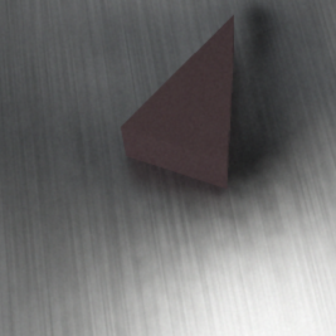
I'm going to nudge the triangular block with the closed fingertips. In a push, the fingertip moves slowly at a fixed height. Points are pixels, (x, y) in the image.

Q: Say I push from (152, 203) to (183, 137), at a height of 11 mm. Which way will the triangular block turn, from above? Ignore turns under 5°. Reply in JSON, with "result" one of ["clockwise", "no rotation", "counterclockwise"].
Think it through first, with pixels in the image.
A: In the image, it goes mostly up.
The center of mass is at (195, 113). Projected to the push's height, it's at (195, 108).
The push's line passes through the center of mass.
Pushing up, through the center of mass, slides it with almost no turn.
Answer: {"result": "no rotation"}
